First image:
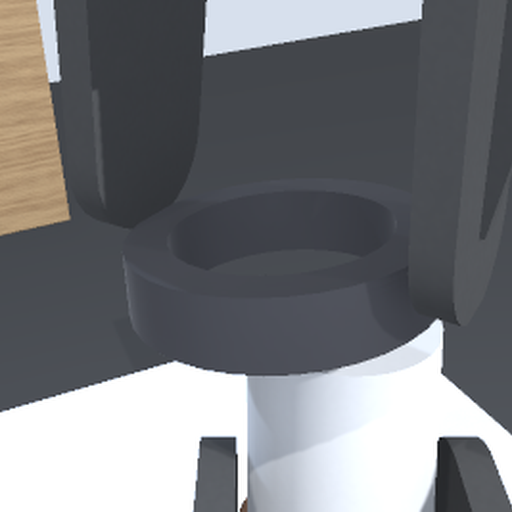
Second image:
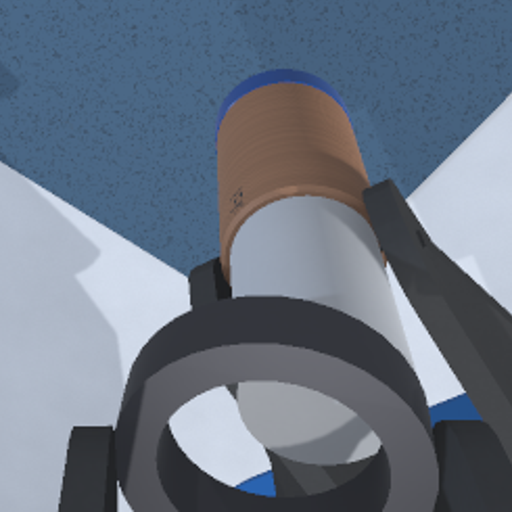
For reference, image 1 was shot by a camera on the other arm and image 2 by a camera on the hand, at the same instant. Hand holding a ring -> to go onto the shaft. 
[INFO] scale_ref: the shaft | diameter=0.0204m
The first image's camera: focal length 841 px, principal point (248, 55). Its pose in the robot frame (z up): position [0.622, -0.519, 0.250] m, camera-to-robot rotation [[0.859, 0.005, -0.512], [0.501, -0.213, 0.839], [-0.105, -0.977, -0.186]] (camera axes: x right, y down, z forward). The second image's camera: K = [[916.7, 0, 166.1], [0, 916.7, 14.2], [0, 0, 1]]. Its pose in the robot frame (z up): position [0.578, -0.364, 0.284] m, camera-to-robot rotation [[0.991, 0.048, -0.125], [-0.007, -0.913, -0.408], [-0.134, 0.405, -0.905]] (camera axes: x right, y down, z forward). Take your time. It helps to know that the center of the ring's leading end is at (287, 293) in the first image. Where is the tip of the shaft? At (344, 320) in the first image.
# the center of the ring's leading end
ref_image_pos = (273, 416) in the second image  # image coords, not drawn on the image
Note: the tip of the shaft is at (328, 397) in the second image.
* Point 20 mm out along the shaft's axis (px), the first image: (348, 138)
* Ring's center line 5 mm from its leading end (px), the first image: (283, 249)
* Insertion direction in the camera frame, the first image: [0.00, 0.98, 0.21]
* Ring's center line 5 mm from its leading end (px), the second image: (272, 453)
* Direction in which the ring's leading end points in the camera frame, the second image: [0.14, -0.37, 0.92]
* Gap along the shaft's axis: 1.9 mm
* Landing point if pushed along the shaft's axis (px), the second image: (272, 403)
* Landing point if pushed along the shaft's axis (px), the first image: (287, 310)
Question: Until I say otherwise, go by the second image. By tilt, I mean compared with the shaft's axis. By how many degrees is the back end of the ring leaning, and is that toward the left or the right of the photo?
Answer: 6°, toward the left.
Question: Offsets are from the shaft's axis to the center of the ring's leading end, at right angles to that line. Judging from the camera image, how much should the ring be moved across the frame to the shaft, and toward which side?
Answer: 6.3 mm toward the right
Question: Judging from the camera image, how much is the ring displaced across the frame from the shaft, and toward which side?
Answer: 6.3 mm toward the left
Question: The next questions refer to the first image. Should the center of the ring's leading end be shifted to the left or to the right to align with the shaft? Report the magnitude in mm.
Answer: Right, 6.0 mm
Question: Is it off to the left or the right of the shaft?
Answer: left
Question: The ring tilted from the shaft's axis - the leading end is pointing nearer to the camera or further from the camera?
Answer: Nearer
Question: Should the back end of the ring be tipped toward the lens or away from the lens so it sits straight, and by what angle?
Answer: Toward the lens, 3°
